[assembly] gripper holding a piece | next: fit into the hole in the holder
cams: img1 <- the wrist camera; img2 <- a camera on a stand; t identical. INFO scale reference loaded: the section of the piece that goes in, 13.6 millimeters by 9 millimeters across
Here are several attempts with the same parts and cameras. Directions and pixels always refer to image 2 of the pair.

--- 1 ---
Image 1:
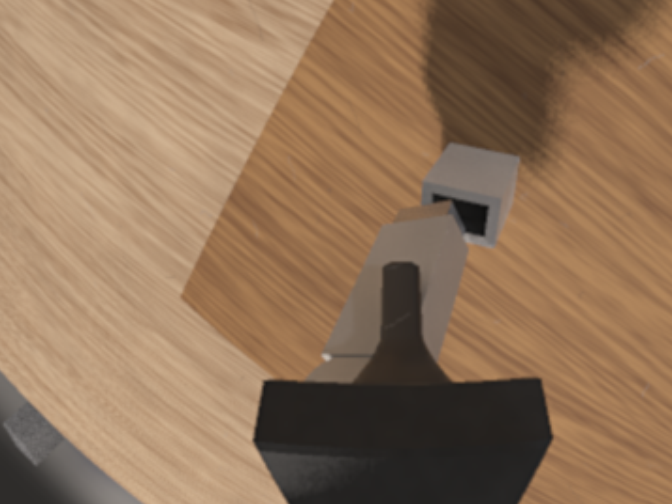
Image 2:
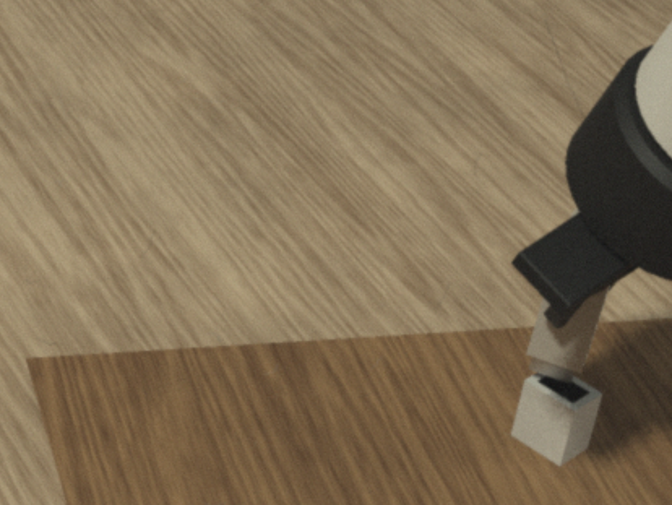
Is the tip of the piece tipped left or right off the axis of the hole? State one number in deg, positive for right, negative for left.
-2
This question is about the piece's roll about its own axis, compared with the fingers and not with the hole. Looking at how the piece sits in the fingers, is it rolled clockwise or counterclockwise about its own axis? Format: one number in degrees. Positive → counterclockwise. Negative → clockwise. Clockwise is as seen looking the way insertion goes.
24
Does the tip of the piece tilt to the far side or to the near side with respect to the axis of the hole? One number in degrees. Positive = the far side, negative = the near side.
9
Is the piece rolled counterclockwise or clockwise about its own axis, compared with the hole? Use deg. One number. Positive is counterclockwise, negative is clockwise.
24
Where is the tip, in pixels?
[553, 367]
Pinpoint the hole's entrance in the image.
[563, 386]
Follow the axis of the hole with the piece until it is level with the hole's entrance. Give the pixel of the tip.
[550, 378]
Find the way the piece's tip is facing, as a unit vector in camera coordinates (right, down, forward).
[-0.10, 0.74, 0.66]
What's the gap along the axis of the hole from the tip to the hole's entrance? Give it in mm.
4.1 mm

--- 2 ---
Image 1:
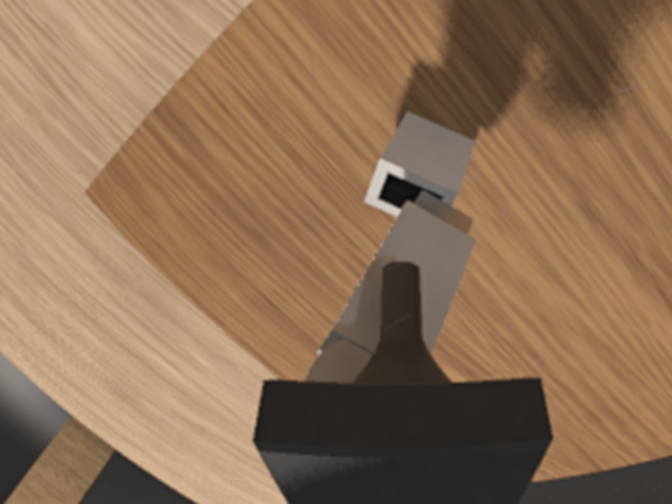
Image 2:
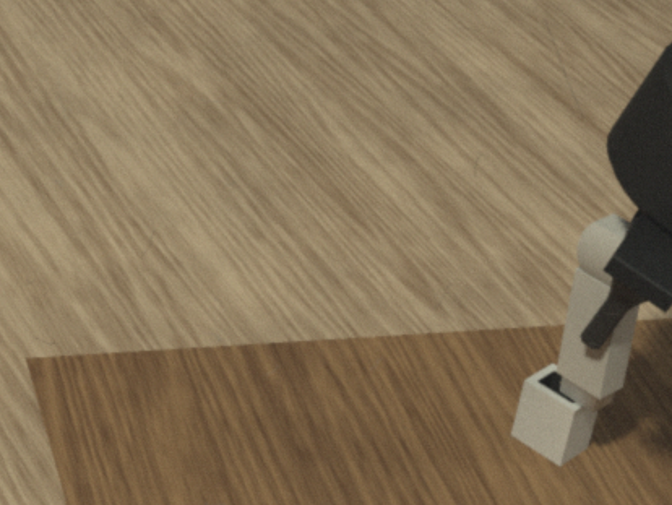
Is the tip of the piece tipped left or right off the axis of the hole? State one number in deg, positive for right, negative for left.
3
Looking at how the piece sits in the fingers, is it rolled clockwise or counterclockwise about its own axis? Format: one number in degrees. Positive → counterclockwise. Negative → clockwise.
-23
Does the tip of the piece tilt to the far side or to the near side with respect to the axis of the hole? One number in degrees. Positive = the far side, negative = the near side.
-1
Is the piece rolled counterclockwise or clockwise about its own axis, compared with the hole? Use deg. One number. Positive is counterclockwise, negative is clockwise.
-6
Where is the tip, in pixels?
[585, 397]
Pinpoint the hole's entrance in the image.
[563, 386]
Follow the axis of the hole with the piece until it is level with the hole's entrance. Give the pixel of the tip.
[584, 400]
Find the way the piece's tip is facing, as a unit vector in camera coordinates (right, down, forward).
[-0.06, 0.86, 0.50]
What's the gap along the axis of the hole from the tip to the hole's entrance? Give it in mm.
1.2 mm

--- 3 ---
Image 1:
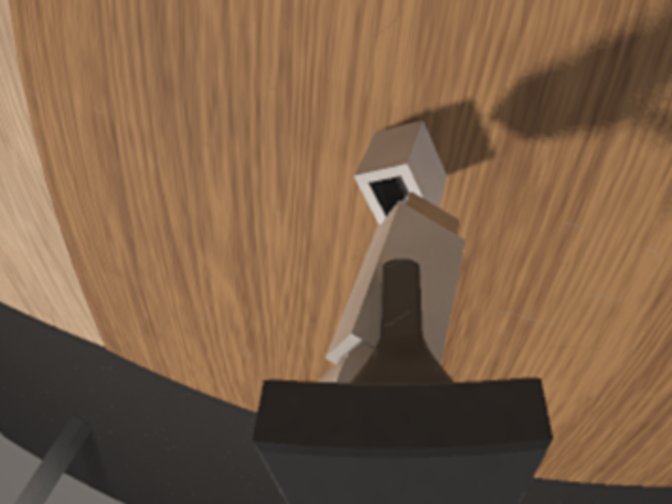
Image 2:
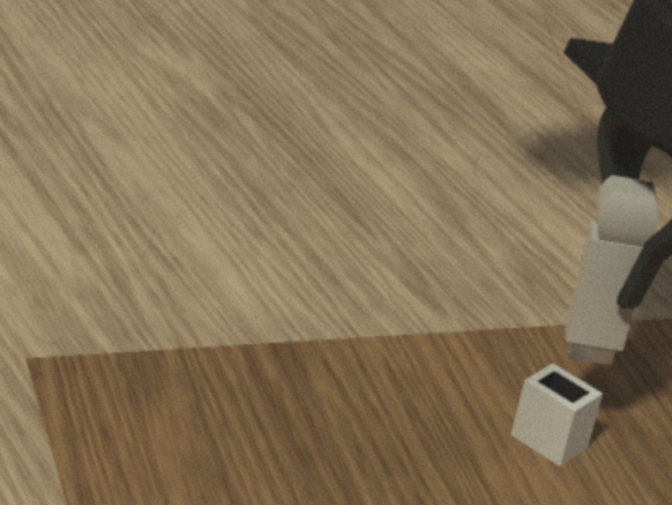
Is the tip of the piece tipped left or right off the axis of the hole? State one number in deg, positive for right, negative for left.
0
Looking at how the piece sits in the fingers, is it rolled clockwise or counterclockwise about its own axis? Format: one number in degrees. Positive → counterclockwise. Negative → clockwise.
-30
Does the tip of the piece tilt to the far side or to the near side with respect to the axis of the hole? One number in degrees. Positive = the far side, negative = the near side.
1
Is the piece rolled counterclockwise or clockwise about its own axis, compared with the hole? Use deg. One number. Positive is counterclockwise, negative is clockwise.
37
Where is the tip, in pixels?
[589, 353]
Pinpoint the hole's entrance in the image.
[563, 386]
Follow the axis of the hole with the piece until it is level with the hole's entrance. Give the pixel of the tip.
[583, 375]
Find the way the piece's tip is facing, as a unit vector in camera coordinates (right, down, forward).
[-0.11, 0.84, 0.53]
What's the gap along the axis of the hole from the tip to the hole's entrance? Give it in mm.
8.7 mm

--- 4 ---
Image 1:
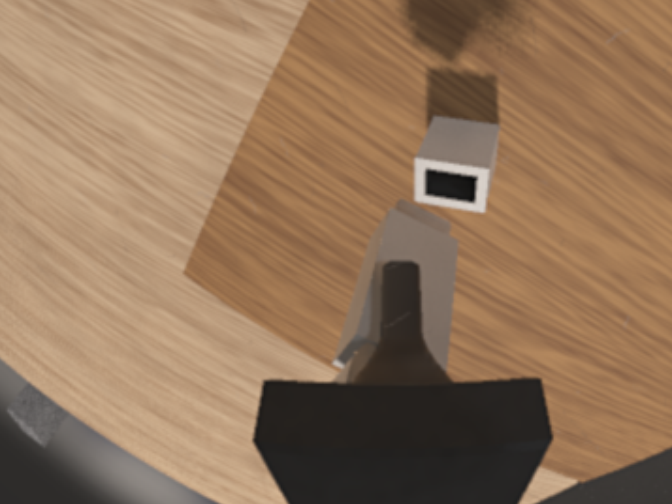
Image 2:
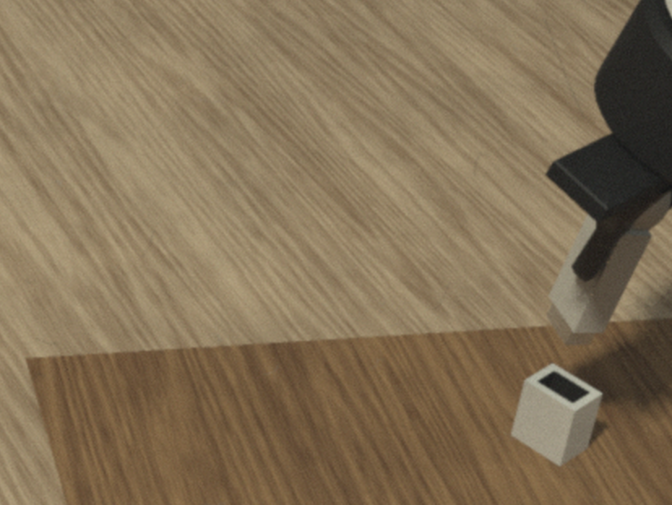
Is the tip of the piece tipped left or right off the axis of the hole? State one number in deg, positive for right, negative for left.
-10
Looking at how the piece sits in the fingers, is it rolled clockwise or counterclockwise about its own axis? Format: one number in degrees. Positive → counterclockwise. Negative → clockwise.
-26
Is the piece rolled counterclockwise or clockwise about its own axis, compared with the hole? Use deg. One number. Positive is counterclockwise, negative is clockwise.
-26
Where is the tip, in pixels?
[567, 331]
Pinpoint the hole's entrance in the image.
[563, 386]
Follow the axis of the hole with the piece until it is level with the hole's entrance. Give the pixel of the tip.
[555, 377]
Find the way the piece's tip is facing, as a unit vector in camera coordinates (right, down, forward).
[-0.27, 0.80, 0.54]
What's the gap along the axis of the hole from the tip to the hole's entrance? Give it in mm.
17.8 mm
